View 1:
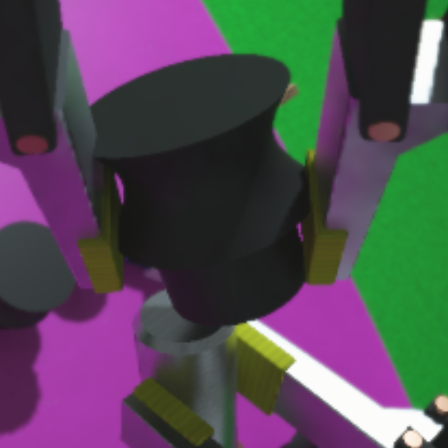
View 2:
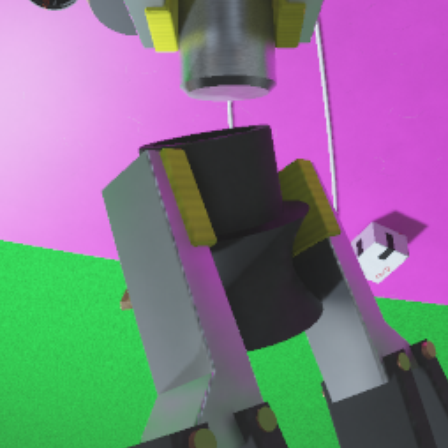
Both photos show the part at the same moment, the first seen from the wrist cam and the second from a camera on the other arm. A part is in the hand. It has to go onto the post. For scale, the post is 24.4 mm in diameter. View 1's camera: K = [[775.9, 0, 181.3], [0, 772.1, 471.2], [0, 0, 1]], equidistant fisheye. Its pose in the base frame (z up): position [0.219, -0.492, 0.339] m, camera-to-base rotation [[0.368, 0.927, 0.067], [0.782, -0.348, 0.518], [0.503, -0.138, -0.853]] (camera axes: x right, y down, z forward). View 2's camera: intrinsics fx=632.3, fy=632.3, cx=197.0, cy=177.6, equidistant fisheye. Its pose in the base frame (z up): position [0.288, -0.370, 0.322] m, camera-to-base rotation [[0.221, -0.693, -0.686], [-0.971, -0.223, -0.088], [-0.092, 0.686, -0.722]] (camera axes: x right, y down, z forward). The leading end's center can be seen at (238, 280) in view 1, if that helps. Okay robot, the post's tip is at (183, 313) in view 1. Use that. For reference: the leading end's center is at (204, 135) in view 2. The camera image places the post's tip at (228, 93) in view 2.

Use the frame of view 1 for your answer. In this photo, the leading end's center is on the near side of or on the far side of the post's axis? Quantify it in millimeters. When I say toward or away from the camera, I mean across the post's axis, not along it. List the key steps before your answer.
View 1: leading end at (238, 280), post at (183, 313)
View 2: leading end at (204, 135), post at (228, 93)
Let g be the gap along the axis, d the offset away from view 1's camera, and s the offset to the right in view 1
s ≈ 12.6 mm
In view 1 it looks 6.3 mm out along the axis: 0.76 g + 0.65 d - 0.03 s = 6.3
In view 2 it looks -5.9 mm across the axis (right is positive): -0.73 d - 0.69 s = -5.9
Solving: g = 12.1 mm, d = -3.8 mm
Answer: near side, 3.8 mm
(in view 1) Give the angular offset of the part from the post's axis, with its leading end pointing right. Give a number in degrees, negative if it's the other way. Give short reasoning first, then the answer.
Leading end at (238, 280)
30 mm back along its center line: (200, 164)
If it were straight, that would be at (236, 161)
The difference has a component of 36.4 px left
At about 5.16 px/mm, that's 36.4 / 5.16 = 7.1 mm
Its rear end leans asin(7.1 / 30) = 14° that way, so its leading end points right
Answer: 14
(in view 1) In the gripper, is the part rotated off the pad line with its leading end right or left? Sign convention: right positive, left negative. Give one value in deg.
14
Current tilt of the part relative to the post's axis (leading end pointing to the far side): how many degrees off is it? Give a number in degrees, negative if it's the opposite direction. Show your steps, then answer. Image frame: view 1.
If it were straight, the part would be seen about 52° from end-on
It's seen about 55° from end-on
Its rear end leans 55 - 52 = 3° to the far side, so its leading end points to the near side
Answer: -3
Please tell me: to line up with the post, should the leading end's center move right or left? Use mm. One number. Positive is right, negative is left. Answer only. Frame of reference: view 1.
-12.6
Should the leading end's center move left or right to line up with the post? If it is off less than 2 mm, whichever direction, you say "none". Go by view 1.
left
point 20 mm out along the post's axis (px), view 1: (178, 243)
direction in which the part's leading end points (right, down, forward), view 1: [0.29, 0.62, 0.73]
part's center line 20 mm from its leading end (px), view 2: (218, 220)
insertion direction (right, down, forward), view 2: [-0.02, -1.00, 0.06]
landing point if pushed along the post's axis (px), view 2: (202, 84)
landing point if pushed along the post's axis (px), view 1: (238, 321)
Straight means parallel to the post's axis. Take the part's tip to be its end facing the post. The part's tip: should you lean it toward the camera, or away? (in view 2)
away
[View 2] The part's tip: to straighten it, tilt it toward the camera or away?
Away, by 11°.
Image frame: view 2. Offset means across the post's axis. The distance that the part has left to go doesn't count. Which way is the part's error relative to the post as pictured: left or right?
Left
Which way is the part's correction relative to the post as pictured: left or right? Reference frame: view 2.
Right
